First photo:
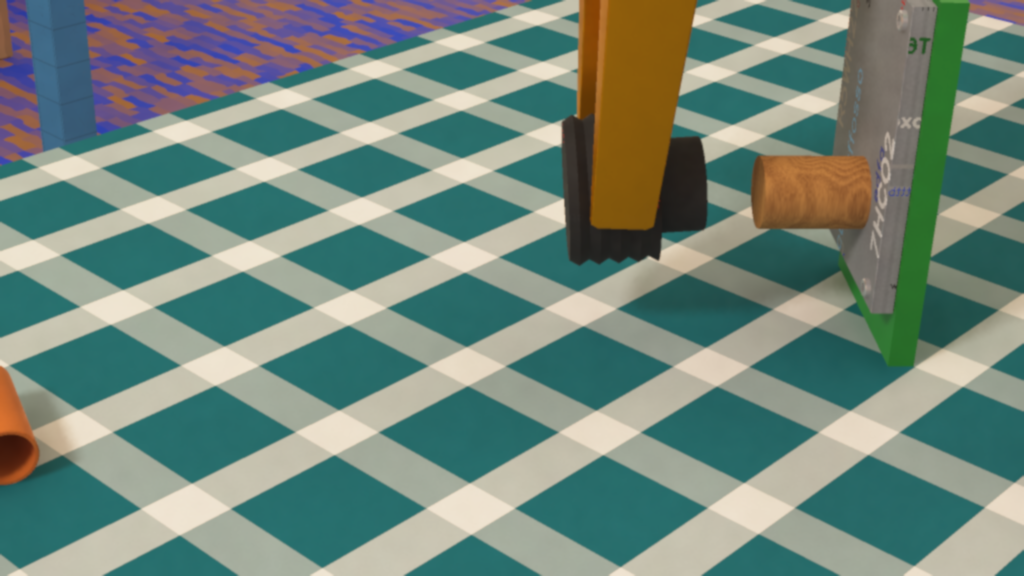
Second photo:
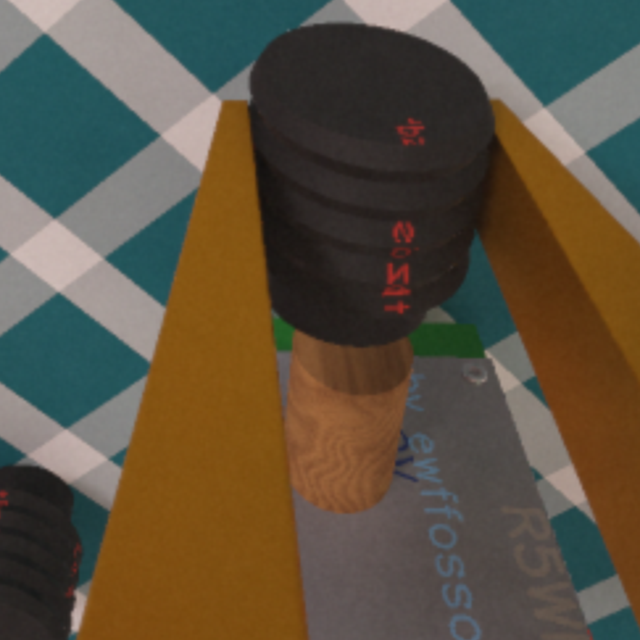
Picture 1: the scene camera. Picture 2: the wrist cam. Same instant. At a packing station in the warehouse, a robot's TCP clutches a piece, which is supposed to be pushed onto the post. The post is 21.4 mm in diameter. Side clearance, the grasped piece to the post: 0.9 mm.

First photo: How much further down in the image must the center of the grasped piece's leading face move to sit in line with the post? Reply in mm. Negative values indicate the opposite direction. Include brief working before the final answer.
Leading end at [701, 183], post at [758, 192]
Gap along the axis ≈ 17.7 mm
Pushed straight on, it lands at [762, 183]
Its miss has a component of 8.7 px up in the image
Scale that way ≈ 3.44 px/mm
Offset = 8.7 / 3.44 = 2.5 mm
Answer: 2.5

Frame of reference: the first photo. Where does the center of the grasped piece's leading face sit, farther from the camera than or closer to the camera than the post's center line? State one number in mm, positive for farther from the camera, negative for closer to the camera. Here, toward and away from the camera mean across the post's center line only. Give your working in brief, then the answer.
The first photo: leading end at [701, 183], post at [758, 192]
The second photo: leading end at [343, 288], post at [352, 345]
Let g be the gap along the axis, d the offset away from the first photo's camera, and s the offset downward in the first photo
s ≈ -2.5 mm
In the first photo it looks 16.3 mm out along the axis: 0.98 g + 0.2 d = 16.3
In the second photo it looks -2.7 mm across the axis (right is positive): 0.79 d - 0.61 s = -2.7
Solving: g = 17.7 mm, d = -5.3 mm
Answer: -5.3

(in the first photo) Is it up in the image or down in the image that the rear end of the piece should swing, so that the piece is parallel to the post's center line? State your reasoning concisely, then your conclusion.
Leading end at [701, 183]
30 mm back along its center line: [597, 189]
If it were straight, that would be at [597, 182]
The difference has a component of 6.6 px down in the image
At about 3.47 px/mm, that's 6.6 / 3.47 = 1.9 mm
Its rear end leans asin(1.9 / 30) = 4° that way, so its leading end points up in the image
Answer: up

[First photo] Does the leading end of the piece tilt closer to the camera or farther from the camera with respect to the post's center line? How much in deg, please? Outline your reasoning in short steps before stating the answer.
If it were straight, the piece would be seen about 81° from end-on
It's seen about 83° from end-on
Its rear end leans 83 - 81 = 2° farther from the camera, so its leading end points closer to the camera
Answer: closer, 2°
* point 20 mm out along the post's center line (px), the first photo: [690, 192]
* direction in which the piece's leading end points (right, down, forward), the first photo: [1.00, -0.06, 0.01]
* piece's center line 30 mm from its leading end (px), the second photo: [362, 129]
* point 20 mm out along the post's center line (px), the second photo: [364, 259]
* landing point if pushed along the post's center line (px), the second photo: [333, 365]

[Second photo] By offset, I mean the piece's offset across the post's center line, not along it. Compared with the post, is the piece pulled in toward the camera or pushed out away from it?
Pulled in

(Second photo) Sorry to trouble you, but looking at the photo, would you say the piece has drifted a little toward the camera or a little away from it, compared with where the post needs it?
toward
